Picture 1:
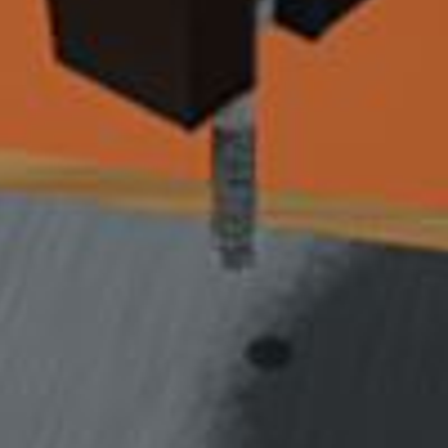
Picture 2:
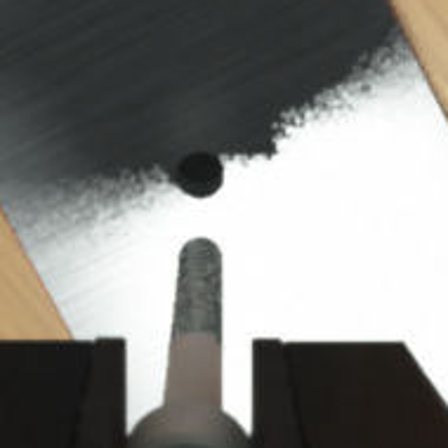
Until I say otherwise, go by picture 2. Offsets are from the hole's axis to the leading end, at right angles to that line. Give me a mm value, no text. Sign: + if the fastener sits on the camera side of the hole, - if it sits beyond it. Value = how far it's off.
-3.8

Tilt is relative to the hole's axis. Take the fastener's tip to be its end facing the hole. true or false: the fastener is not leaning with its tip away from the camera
true

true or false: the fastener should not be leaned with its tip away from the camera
false
